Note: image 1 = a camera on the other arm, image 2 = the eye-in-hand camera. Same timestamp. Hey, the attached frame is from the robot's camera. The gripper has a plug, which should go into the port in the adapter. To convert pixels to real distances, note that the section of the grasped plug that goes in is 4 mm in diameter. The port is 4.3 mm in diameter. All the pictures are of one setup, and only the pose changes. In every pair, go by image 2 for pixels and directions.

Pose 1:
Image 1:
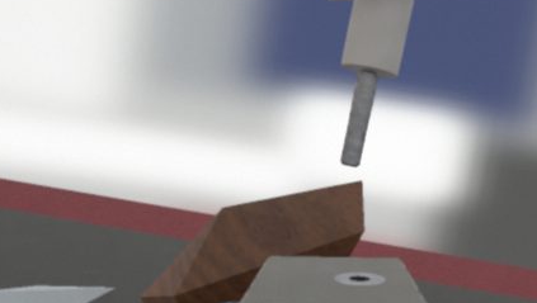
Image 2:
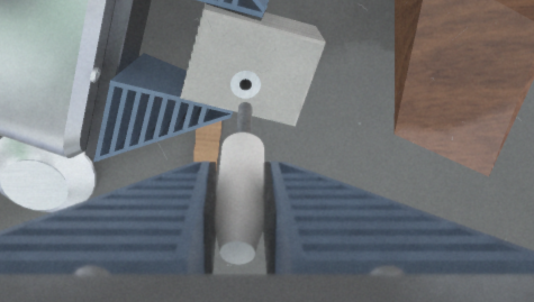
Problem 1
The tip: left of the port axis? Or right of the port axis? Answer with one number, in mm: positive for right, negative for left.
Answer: -0.6
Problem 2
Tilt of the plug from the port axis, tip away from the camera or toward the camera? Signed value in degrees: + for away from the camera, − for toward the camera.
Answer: -10
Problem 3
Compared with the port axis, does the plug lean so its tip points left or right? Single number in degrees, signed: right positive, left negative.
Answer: +5
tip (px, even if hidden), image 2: (245, 106)
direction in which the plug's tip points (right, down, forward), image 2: [0.04, -0.50, 0.86]
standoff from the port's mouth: 22.1 mm

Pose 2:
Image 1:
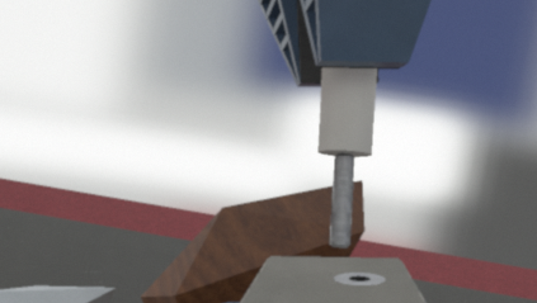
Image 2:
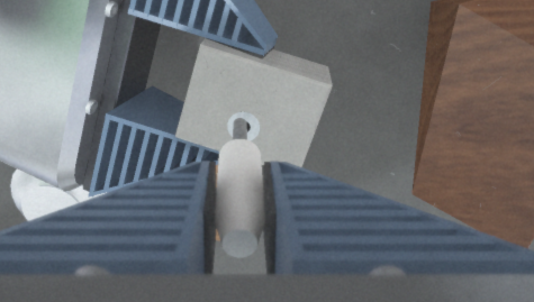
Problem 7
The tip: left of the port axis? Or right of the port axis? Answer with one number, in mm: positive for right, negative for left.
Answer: -1.4
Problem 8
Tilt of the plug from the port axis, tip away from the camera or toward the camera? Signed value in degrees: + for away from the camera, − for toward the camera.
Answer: -3
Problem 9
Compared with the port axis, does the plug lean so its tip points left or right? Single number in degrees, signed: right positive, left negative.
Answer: -7
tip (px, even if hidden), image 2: (240, 122)
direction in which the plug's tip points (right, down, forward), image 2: [0.00, -0.35, 0.94]
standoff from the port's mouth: 6.6 mm

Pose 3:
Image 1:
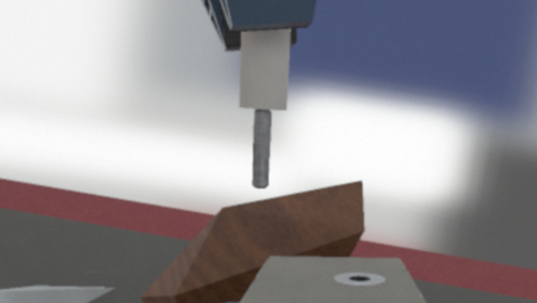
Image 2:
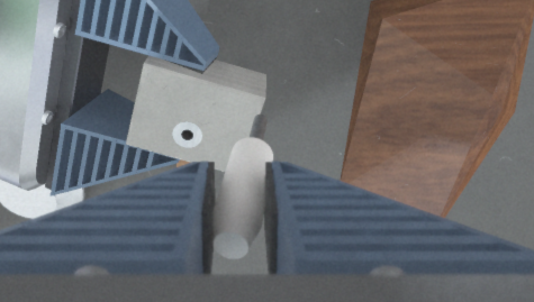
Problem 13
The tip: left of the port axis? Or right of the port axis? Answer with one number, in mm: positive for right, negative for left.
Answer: +21.5
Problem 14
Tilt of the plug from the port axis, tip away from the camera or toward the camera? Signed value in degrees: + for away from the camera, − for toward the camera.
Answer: -2
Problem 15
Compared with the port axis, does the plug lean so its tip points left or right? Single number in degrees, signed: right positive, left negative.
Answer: +5
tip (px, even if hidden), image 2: (261, 119)
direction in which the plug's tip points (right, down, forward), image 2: [0.16, -0.39, 0.91]
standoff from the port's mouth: 16.2 mm

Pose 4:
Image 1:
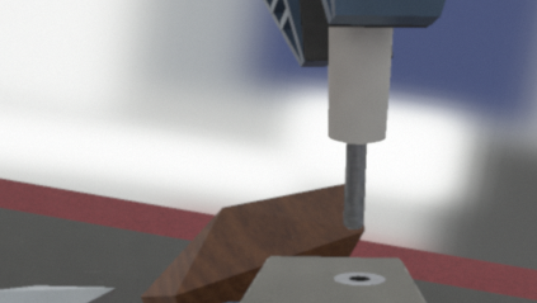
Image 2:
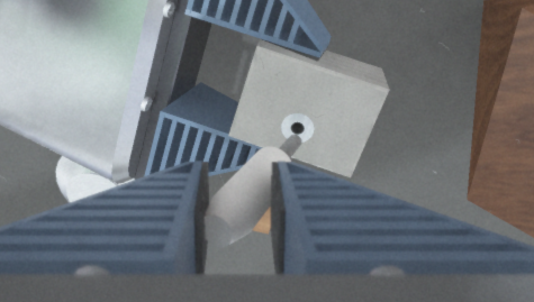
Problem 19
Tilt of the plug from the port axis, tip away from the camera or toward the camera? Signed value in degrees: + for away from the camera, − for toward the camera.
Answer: +3
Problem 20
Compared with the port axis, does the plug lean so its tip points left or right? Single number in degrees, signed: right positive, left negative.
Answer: +16
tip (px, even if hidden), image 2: (296, 140)
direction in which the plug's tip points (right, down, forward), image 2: [0.43, -0.21, 0.88]
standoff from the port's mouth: 10.4 mm

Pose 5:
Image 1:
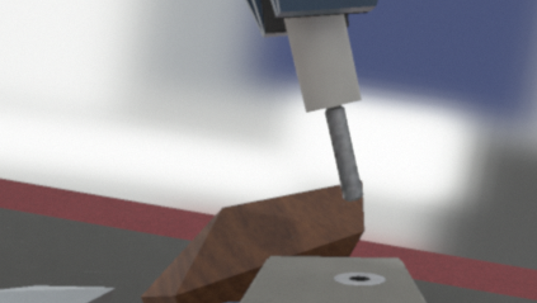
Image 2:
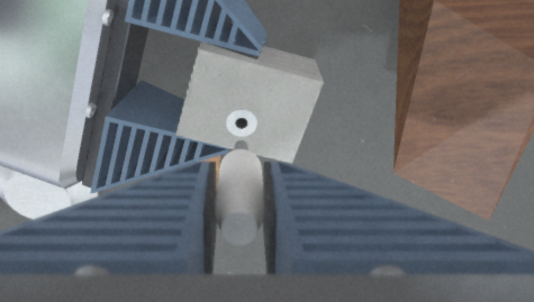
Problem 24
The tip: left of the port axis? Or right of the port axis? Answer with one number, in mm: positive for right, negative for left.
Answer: -0.1
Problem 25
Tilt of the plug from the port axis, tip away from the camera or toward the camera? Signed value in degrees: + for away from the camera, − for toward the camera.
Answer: +14
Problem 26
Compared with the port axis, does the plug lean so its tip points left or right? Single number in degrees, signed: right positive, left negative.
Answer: +1
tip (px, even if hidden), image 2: (241, 145)
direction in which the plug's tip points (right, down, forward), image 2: [0.01, -0.14, 0.99]
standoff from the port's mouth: 15.7 mm

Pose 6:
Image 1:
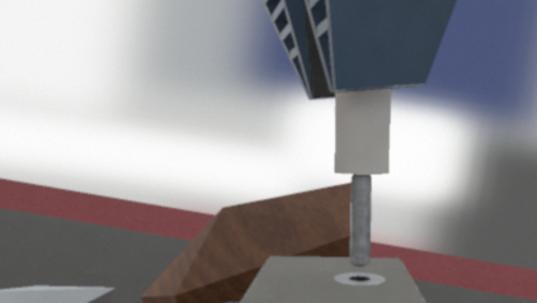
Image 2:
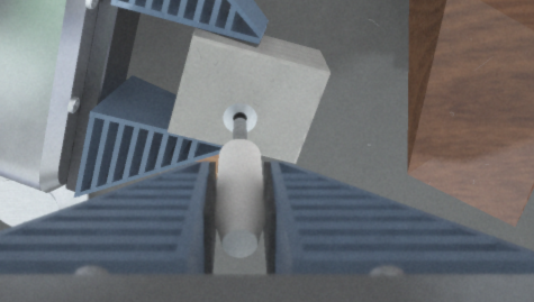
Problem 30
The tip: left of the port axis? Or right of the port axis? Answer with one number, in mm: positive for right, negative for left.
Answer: 0.0
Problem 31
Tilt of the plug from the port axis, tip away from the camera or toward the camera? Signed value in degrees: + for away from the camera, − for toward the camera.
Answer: 0
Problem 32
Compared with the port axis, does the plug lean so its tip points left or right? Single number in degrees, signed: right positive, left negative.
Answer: 0
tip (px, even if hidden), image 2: (240, 122)
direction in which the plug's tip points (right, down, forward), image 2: [0.00, -0.35, 0.94]
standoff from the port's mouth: 2.7 mm
